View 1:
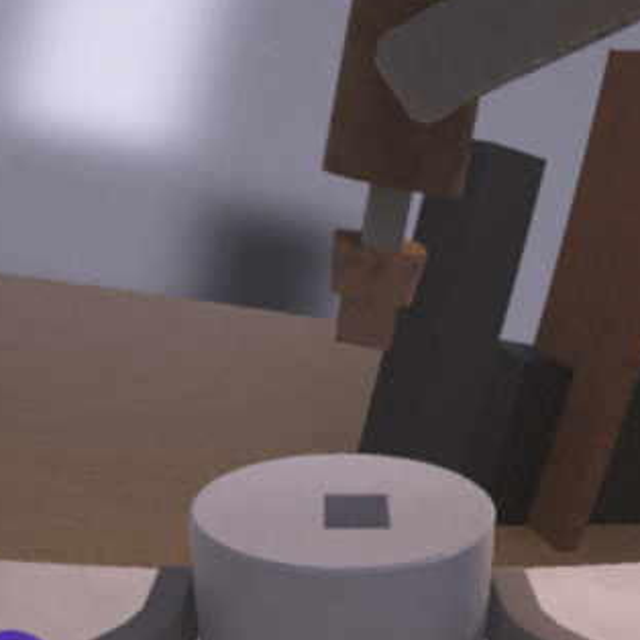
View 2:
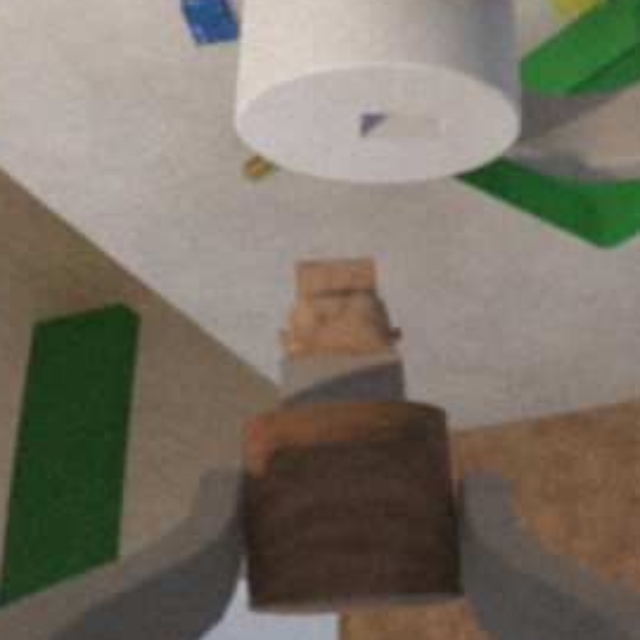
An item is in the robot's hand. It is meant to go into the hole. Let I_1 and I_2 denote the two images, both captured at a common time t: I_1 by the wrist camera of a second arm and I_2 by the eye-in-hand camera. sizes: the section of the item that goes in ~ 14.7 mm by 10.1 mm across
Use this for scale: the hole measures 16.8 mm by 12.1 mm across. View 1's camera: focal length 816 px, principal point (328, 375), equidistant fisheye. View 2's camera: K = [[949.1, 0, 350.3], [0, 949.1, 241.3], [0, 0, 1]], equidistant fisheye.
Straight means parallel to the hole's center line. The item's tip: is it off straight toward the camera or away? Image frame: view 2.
Away, by 10°.

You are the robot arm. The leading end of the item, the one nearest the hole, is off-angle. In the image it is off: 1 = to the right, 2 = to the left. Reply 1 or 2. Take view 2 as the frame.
2

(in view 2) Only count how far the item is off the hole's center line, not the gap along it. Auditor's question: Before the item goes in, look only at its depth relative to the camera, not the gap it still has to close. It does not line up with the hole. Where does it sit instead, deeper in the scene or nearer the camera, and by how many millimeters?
Nearer the camera, 1 mm

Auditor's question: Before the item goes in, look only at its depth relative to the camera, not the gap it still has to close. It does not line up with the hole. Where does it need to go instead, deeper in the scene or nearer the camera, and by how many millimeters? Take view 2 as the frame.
Deeper in the scene, 1 mm

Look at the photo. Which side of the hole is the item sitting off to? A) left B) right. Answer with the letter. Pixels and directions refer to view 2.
A

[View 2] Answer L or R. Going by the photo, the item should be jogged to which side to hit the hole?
R

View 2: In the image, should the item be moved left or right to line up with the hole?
Right
